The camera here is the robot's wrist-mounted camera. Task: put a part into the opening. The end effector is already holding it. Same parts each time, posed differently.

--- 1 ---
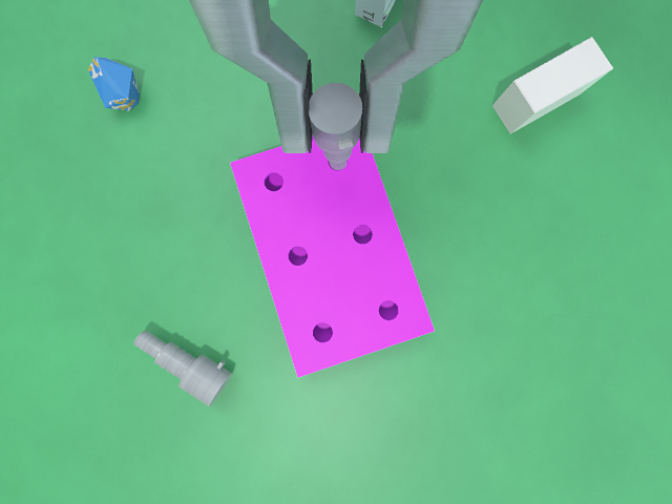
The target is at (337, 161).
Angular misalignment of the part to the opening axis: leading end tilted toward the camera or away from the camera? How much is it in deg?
toward, 2 degrees
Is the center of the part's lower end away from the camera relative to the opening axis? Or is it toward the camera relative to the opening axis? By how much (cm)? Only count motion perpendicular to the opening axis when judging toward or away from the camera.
toward, 0.4 cm
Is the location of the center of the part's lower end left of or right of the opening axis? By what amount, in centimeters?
0.0 cm
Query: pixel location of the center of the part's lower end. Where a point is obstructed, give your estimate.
(338, 161)
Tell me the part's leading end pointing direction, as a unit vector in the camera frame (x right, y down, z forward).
[0.03, 0.12, 0.99]

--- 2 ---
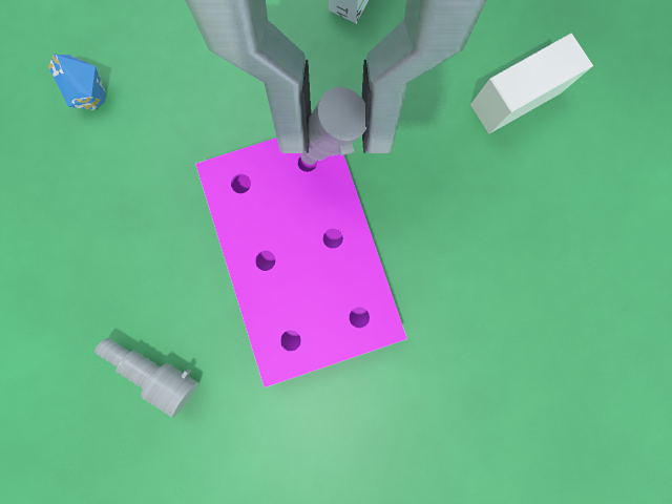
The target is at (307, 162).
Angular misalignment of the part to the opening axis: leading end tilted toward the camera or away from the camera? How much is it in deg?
away, 7 degrees
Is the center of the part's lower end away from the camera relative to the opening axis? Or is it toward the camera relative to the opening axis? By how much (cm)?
0.0 cm
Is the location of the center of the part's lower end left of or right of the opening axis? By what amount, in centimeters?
right, 0.2 cm
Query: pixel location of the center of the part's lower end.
(309, 155)
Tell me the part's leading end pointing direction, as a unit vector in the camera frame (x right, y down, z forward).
[-0.31, 0.04, 0.95]

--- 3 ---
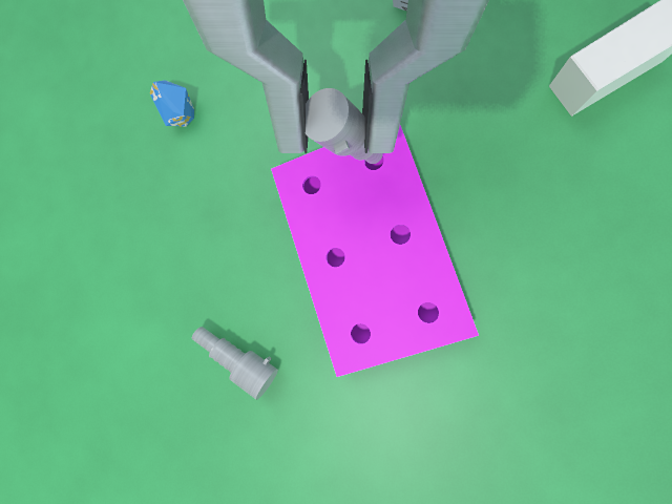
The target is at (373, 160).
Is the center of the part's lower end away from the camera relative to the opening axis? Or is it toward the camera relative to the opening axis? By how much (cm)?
toward, 0.2 cm
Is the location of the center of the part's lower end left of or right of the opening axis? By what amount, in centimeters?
right, 0.1 cm
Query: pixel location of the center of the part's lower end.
(374, 155)
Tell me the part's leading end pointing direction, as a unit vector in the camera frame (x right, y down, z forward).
[0.44, 0.04, 0.90]

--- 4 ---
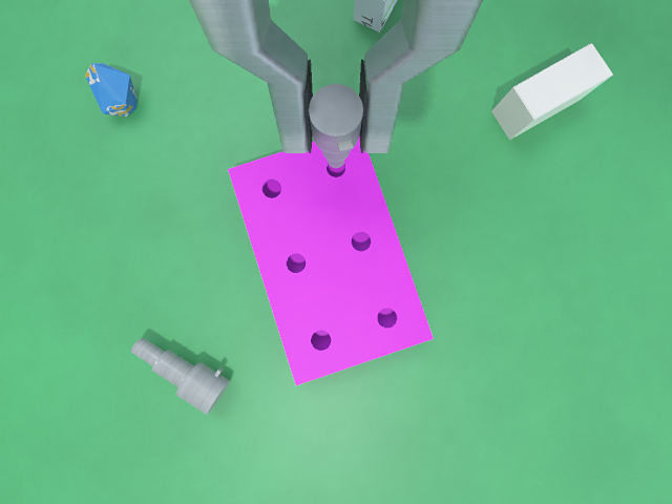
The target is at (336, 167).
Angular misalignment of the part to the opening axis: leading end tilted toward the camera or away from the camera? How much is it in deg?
0 degrees
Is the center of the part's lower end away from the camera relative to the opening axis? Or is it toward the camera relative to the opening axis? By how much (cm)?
0.0 cm
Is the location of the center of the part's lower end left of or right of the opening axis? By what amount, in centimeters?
0.0 cm
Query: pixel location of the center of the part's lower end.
(336, 159)
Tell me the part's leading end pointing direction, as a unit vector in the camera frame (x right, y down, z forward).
[0.00, 0.09, 1.00]

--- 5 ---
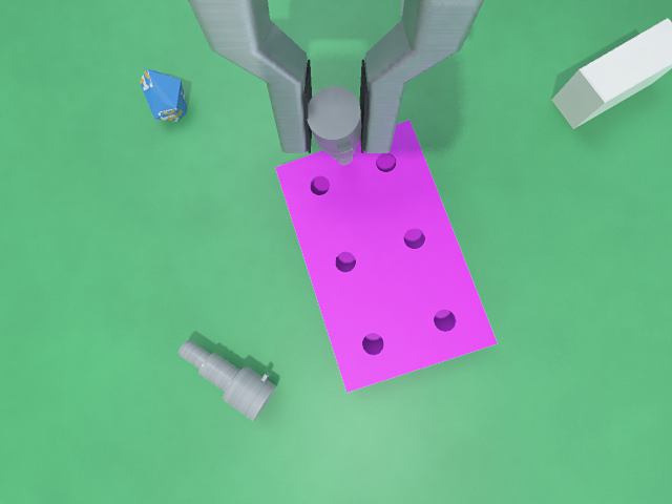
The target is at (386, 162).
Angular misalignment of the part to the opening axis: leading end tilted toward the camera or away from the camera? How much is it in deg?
away, 6 degrees
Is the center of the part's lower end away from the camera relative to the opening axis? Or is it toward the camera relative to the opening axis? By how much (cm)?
away, 0.1 cm
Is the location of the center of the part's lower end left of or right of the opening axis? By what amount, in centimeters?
left, 1.9 cm
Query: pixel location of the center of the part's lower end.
(344, 156)
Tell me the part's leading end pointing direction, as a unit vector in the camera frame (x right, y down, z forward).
[0.10, 0.04, 0.99]

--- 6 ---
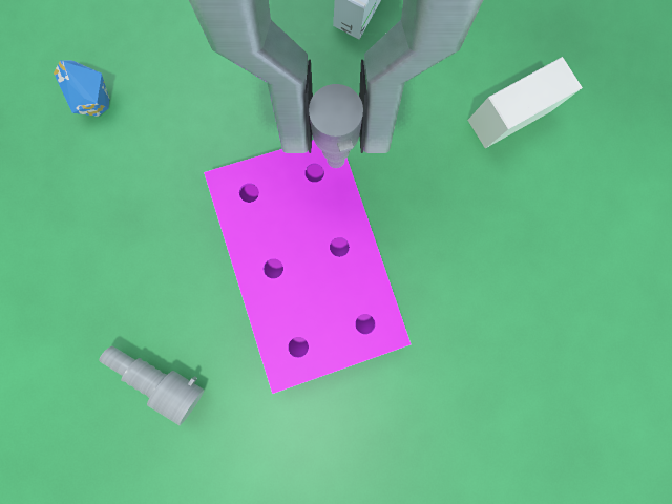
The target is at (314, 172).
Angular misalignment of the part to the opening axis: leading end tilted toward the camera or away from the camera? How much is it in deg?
away, 1 degree
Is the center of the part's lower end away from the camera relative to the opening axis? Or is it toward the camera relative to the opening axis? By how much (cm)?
away, 0.3 cm
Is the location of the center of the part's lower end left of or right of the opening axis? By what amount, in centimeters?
right, 1.0 cm
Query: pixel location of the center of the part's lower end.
(336, 159)
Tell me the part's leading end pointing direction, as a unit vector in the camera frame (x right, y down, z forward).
[0.00, 0.09, 1.00]

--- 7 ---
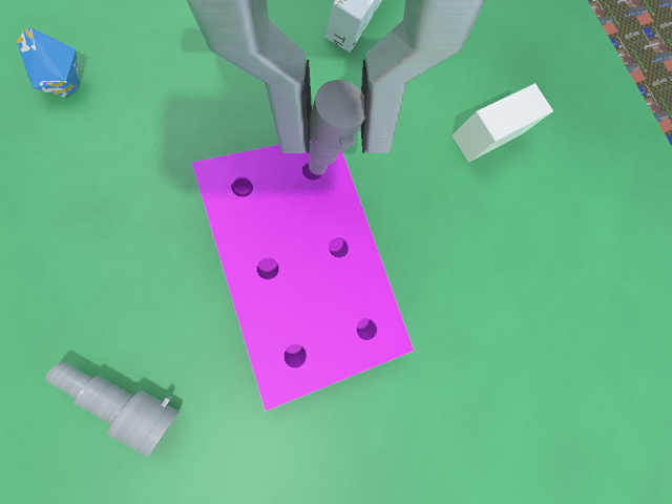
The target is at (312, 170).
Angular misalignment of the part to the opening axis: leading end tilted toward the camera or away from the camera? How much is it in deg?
0 degrees
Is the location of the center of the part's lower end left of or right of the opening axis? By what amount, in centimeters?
right, 0.2 cm
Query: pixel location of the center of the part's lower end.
(317, 166)
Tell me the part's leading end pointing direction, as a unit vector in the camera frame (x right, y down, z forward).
[-0.22, 0.21, 0.95]

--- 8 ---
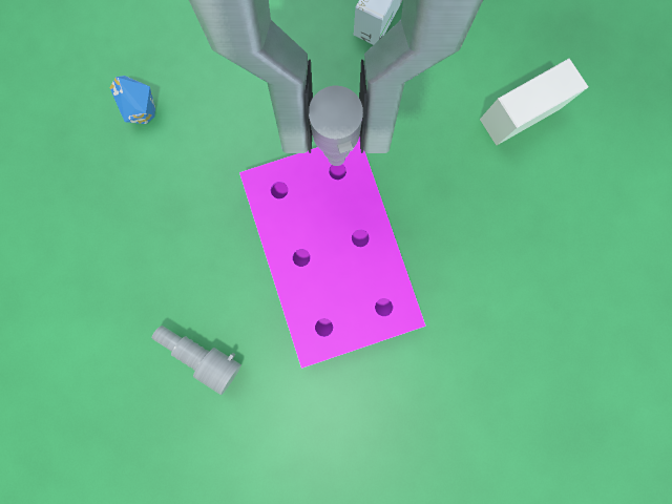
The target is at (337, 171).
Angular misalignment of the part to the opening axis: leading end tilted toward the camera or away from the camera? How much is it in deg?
away, 2 degrees
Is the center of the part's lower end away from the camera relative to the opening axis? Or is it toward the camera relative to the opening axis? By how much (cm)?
toward, 0.3 cm
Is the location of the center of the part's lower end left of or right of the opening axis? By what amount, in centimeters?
left, 0.1 cm
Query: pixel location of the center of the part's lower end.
(336, 157)
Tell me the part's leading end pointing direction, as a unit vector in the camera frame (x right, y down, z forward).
[0.01, 0.05, 1.00]
